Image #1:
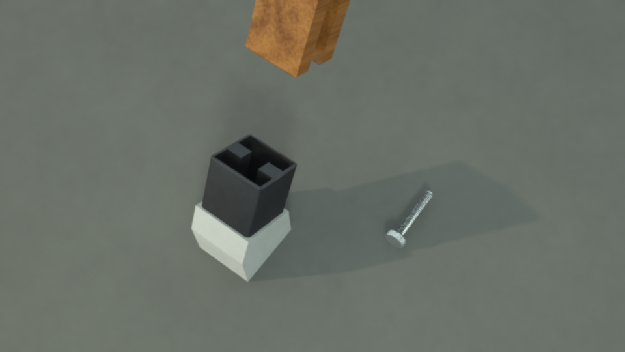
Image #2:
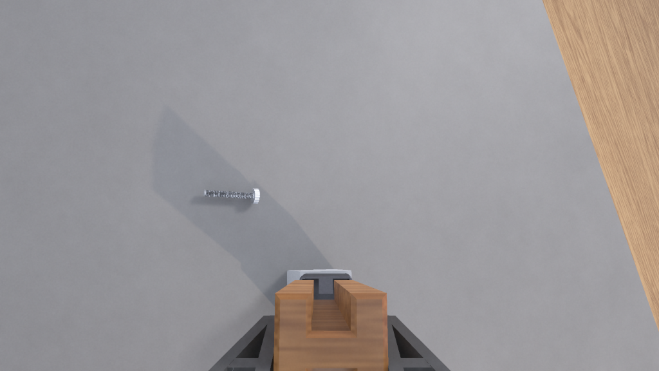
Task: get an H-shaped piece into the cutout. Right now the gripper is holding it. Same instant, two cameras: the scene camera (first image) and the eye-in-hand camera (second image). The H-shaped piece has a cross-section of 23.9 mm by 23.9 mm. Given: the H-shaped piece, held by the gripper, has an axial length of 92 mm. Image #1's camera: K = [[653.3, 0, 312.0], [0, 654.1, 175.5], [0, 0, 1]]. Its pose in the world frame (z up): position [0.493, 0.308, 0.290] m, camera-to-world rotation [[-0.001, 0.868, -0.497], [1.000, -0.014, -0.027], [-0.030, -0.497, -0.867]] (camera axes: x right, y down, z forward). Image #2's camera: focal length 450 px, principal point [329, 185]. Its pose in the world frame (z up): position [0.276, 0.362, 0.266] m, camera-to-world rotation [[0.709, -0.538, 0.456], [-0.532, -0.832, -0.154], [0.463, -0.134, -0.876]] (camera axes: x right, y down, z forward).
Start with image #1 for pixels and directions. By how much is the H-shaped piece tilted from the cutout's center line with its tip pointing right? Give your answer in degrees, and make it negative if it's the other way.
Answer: -1
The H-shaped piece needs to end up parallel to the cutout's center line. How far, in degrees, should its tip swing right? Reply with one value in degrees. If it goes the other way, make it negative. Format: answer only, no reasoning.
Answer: 1
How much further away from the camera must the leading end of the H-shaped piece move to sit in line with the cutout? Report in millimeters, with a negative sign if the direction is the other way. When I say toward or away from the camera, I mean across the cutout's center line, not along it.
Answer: 0.7
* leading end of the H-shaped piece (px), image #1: [288, 55]
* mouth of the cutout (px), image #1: [255, 160]
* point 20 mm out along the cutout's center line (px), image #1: [264, 122]
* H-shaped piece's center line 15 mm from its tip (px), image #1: [298, 20]
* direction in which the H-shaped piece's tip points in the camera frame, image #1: [-0.26, 0.74, 0.62]
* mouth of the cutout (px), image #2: [325, 302]
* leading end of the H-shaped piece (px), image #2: [323, 310]
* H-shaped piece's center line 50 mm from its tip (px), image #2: [326, 326]
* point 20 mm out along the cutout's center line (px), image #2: [325, 307]
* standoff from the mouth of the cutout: 52.4 mm
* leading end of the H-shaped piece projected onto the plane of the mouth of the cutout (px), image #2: [324, 297]
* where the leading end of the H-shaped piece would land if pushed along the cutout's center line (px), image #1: [261, 162]
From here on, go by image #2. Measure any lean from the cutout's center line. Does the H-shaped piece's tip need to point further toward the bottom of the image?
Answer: No
